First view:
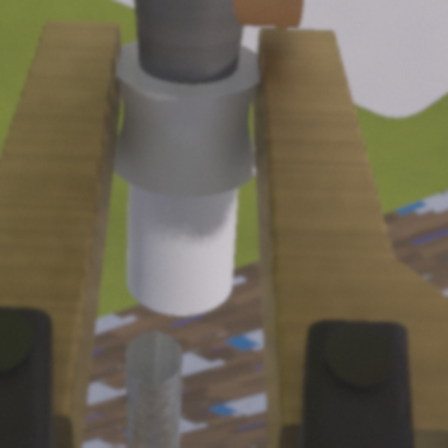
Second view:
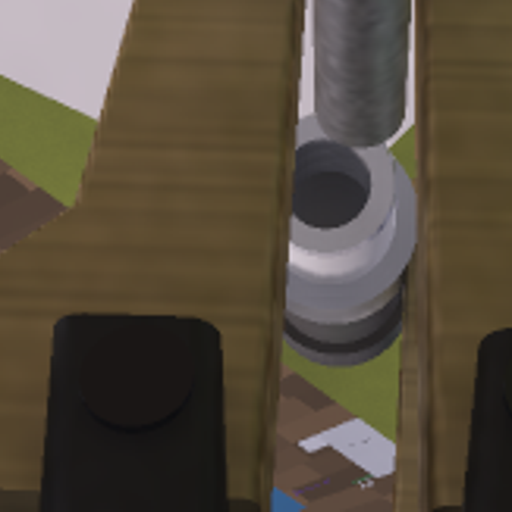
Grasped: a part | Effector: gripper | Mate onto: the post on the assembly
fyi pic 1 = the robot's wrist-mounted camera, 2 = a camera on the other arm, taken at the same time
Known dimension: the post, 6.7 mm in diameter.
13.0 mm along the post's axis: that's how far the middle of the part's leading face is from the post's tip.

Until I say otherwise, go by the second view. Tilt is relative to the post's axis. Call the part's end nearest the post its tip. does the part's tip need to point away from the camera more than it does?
yes

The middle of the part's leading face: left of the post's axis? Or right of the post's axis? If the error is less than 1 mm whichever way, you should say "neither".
left

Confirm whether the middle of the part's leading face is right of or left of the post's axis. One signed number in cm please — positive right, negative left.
-0.26

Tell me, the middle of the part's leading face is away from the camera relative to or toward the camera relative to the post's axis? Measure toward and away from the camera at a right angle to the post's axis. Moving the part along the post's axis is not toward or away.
away

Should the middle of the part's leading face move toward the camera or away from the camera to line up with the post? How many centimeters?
toward, 0.10 cm

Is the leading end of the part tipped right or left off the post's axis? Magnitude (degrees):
left, 1 deg

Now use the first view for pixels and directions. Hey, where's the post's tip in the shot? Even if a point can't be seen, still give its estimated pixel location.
[154, 356]

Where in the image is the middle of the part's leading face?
[179, 283]

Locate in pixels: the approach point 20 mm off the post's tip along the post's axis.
[154, 247]

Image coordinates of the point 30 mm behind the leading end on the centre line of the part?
[189, 27]

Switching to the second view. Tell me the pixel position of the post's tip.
[360, 107]

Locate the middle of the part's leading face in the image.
[326, 182]

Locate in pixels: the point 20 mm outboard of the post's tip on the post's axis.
[357, 236]

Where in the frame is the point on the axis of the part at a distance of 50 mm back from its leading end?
[337, 274]

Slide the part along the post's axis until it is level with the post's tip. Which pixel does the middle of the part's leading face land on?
[325, 95]

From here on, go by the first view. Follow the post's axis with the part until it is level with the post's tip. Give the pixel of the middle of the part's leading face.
[177, 351]

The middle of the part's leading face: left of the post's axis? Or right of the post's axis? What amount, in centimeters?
right, 0.27 cm

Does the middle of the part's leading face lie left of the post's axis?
no
